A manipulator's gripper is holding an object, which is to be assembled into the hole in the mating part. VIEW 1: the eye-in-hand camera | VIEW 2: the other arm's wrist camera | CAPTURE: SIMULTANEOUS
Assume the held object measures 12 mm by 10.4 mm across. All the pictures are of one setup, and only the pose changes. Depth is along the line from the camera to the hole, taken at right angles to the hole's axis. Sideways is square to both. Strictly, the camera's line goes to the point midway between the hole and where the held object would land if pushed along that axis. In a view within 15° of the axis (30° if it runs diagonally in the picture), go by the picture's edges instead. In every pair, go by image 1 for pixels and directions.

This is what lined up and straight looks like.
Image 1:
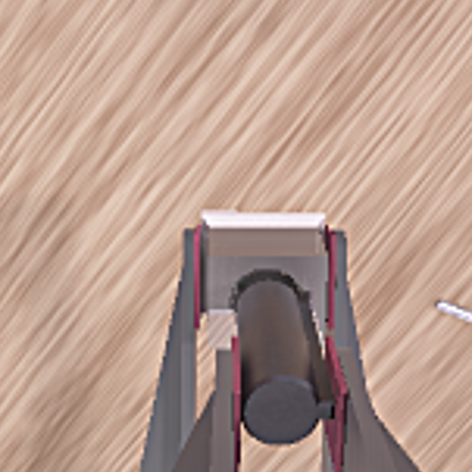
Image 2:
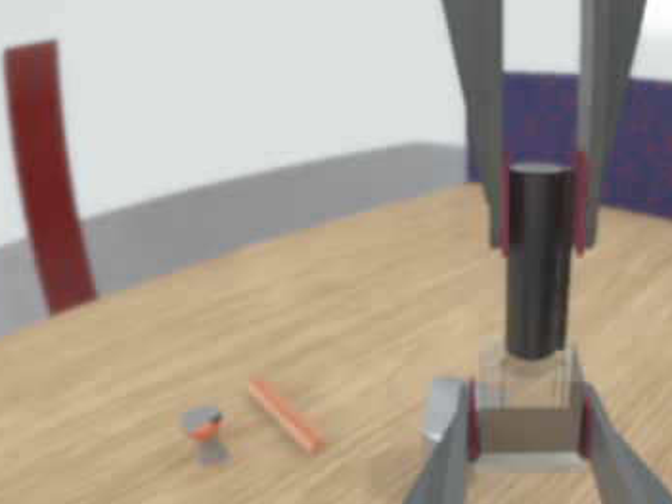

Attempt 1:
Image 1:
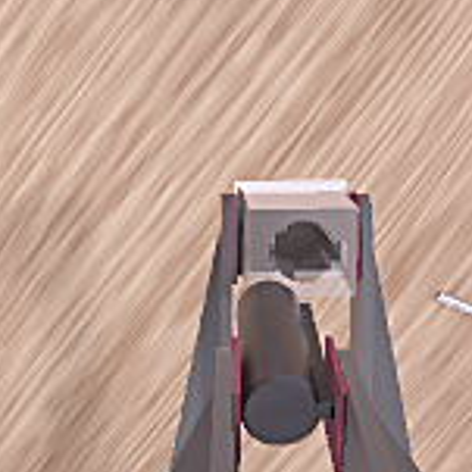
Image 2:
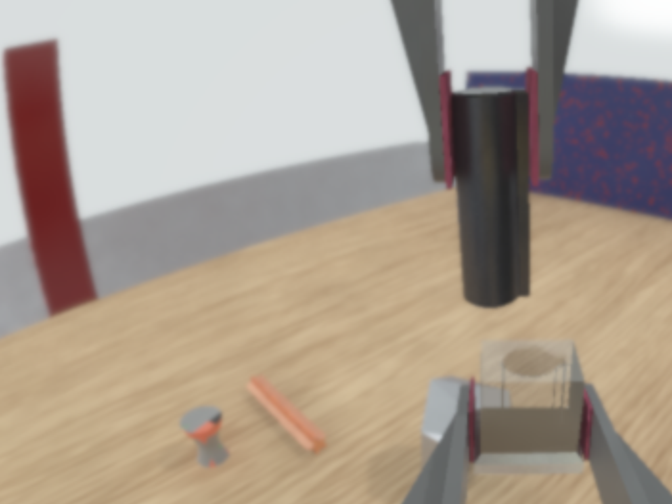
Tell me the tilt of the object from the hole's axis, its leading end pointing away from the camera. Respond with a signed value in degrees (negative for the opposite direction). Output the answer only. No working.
-3

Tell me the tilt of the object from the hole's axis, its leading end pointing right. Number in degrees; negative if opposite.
3

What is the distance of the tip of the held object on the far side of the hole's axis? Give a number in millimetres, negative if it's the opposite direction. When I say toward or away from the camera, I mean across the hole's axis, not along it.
1.9

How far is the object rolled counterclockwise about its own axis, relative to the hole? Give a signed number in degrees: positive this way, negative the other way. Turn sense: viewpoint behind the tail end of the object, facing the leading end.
0
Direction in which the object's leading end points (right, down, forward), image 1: [0.01, -0.23, 0.97]

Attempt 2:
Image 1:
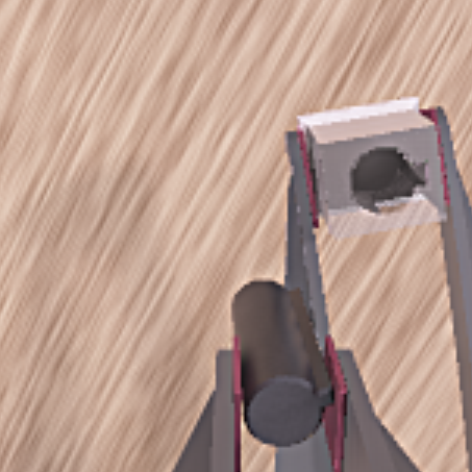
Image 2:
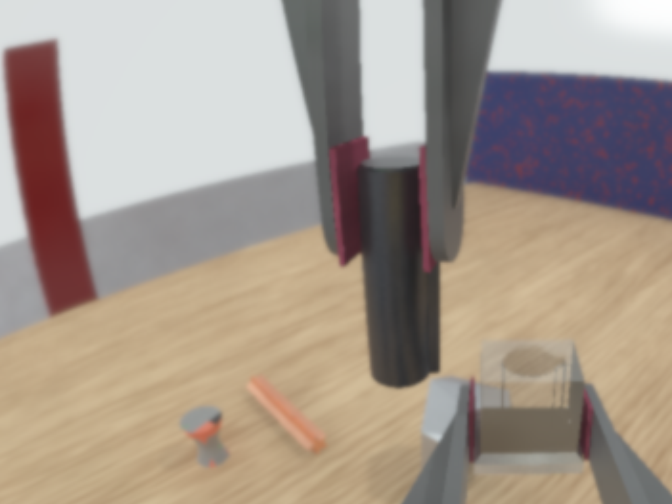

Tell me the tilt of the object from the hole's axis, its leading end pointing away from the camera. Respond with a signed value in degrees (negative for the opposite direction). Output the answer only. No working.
-1

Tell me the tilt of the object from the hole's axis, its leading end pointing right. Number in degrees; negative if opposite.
-2

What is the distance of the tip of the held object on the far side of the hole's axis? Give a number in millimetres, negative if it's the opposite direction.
10.7

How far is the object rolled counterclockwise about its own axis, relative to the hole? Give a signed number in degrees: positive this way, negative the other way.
11
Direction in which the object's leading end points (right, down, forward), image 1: [-0.03, -0.24, 0.97]

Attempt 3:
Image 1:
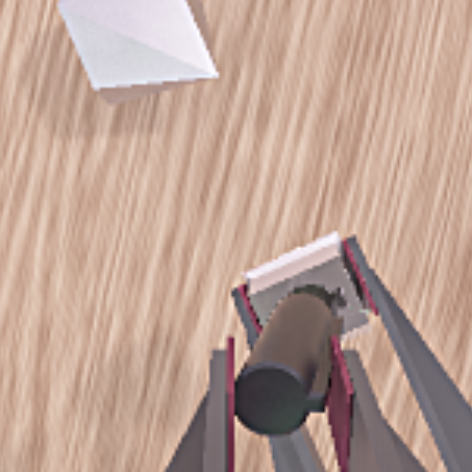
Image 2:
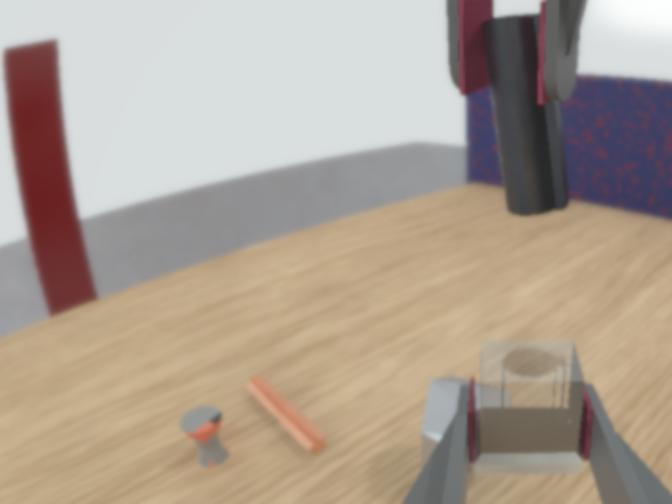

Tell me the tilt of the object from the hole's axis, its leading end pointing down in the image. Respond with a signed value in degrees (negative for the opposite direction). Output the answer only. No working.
-3

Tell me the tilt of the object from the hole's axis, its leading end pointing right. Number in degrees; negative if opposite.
7

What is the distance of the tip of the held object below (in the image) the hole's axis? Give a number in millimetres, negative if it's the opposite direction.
-5.1

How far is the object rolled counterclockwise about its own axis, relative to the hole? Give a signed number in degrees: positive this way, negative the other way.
-25
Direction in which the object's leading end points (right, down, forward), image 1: [0.20, -0.12, 0.97]

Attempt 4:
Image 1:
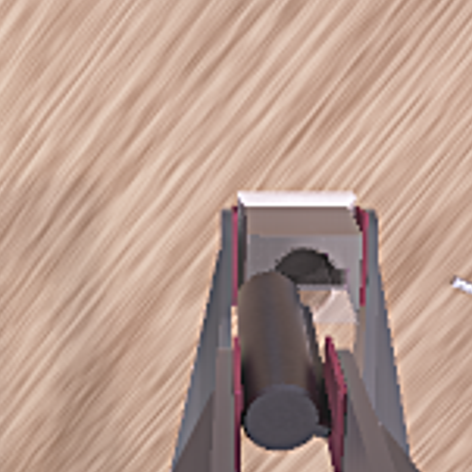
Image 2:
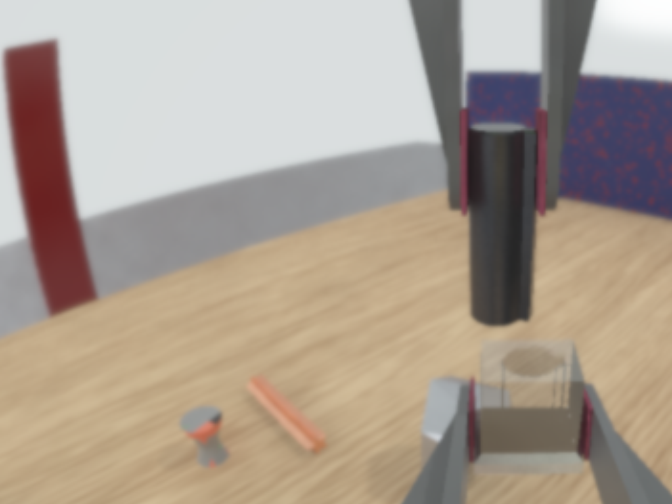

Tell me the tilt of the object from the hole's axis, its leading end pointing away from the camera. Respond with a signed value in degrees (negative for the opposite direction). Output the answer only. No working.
-3

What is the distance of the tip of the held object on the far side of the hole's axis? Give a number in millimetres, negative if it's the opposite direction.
-1.8

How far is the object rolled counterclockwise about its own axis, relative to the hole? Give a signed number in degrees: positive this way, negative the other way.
-18
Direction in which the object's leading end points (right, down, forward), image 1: [0.00, -0.30, 0.95]

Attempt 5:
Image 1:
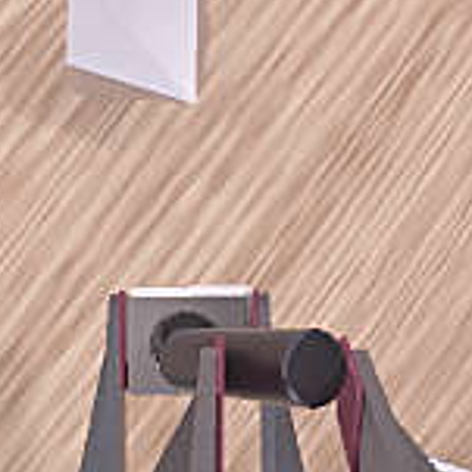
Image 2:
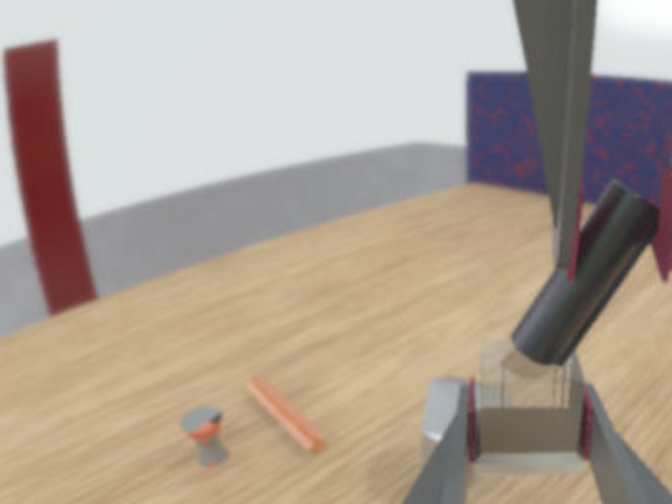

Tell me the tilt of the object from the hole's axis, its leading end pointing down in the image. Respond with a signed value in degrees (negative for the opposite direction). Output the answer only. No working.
2

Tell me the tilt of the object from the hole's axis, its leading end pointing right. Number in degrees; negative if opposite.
-30

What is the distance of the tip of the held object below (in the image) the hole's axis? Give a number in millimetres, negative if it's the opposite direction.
2.1

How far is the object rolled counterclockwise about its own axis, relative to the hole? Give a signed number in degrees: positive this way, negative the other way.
-1
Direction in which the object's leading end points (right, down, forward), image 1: [-0.49, 0.14, 0.86]
